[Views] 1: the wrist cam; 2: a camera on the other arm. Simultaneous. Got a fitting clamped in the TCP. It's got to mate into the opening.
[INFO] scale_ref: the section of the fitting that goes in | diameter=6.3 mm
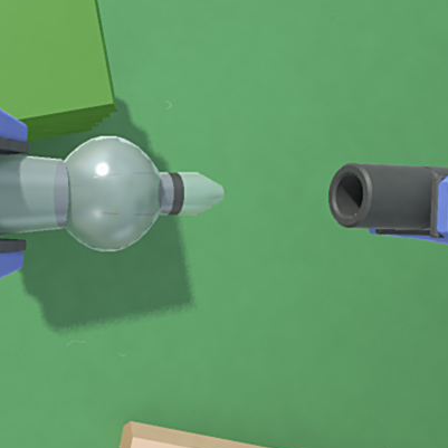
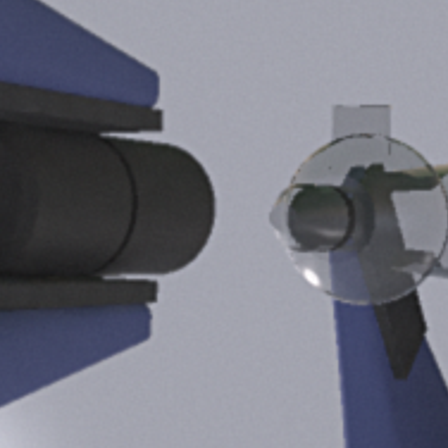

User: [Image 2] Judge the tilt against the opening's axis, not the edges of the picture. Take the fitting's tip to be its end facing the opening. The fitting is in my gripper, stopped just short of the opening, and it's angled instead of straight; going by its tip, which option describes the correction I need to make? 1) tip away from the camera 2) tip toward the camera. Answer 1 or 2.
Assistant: 2
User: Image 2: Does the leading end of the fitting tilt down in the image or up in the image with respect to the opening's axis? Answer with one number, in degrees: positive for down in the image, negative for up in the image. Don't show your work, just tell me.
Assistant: 0.9
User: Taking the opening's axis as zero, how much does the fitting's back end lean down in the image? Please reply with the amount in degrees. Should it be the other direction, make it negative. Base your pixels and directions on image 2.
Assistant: -0.9
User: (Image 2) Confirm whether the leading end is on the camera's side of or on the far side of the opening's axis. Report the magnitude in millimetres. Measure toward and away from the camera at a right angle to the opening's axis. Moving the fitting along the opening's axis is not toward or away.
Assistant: 0 mm
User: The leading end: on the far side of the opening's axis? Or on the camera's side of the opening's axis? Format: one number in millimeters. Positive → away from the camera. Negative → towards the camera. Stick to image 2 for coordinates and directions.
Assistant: 0
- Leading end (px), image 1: [219, 193]
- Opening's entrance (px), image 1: [347, 195]
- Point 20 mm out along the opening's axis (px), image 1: [226, 190]
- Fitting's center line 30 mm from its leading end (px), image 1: [23, 194]
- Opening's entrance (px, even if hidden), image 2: [159, 209]
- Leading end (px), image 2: [283, 217]
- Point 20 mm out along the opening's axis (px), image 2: [273, 215]
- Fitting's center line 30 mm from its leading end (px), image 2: [412, 220]
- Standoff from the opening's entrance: 21 mm
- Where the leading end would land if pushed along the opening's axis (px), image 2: [164, 210]
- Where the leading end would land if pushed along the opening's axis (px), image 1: [347, 198]
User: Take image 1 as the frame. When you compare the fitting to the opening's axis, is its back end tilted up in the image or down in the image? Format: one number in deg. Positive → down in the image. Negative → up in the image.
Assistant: 2.1
